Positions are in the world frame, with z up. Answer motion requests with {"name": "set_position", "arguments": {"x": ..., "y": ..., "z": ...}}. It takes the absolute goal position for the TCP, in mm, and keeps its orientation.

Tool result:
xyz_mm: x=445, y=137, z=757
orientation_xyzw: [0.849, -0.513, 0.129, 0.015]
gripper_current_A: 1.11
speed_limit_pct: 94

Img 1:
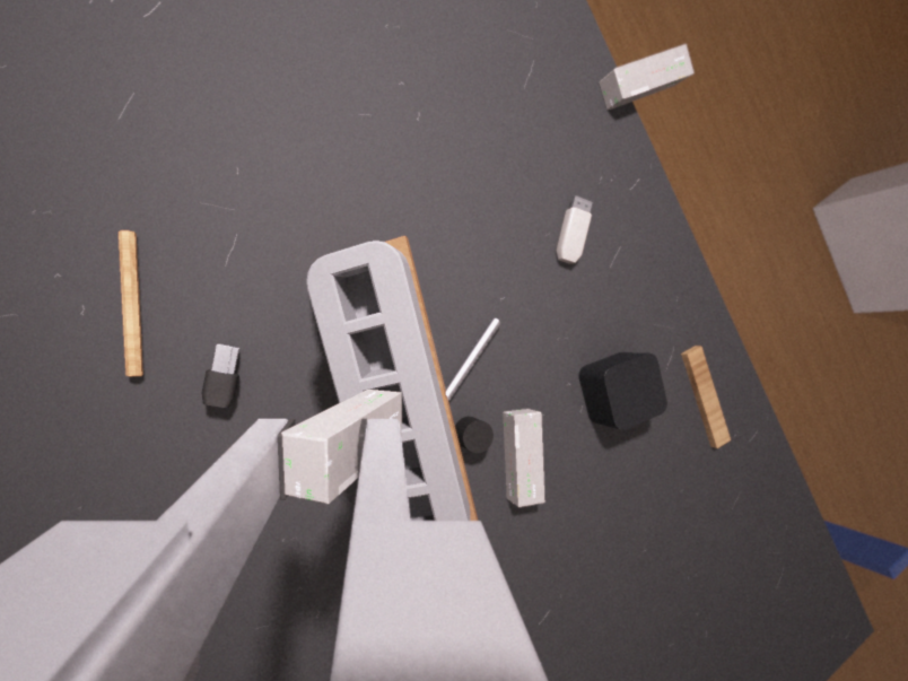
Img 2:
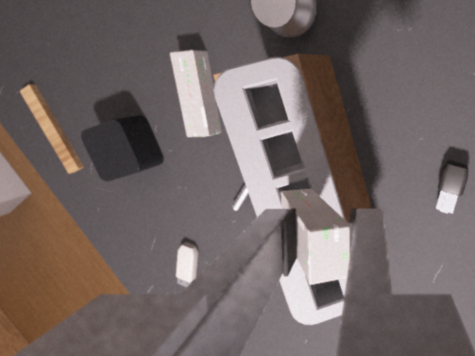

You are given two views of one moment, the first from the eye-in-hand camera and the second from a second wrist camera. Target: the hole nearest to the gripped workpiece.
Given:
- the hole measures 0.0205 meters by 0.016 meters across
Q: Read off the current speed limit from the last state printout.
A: 94%

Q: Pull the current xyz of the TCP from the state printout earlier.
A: x=445, y=137, z=757
